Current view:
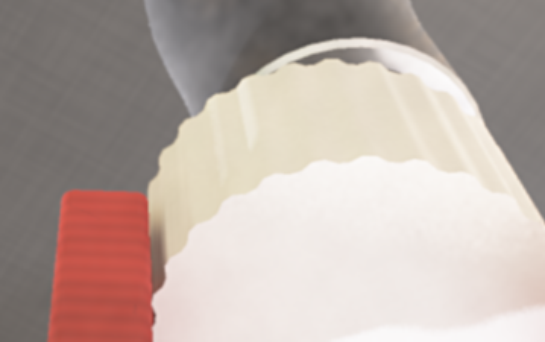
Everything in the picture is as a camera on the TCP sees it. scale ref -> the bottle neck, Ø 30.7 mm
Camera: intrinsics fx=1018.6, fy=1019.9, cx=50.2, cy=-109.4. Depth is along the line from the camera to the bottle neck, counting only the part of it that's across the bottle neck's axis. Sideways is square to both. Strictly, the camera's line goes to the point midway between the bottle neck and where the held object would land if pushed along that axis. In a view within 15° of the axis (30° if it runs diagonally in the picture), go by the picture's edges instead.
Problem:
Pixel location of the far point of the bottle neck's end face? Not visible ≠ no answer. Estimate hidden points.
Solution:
[388, 269]

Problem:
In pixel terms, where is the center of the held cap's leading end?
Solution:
[326, 219]

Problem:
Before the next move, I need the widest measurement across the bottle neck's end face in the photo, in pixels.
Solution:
273 px

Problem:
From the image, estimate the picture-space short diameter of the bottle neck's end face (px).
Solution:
227 px

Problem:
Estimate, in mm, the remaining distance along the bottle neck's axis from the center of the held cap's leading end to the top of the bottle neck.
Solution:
8.0 mm

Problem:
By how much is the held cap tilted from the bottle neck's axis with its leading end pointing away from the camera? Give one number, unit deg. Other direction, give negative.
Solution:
+1

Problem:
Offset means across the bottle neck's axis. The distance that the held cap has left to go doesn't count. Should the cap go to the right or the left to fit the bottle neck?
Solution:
It should go to the right.

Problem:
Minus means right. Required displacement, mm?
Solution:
-4.1 mm

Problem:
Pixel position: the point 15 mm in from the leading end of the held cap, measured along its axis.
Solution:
[357, 326]

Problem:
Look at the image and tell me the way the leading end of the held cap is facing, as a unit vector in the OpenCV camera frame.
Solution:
[0.07, -0.32, 0.94]

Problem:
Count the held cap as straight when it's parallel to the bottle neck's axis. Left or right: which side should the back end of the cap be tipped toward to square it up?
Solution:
Right

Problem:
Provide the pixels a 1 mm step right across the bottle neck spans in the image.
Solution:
9.3

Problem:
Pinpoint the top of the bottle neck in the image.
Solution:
[346, 167]
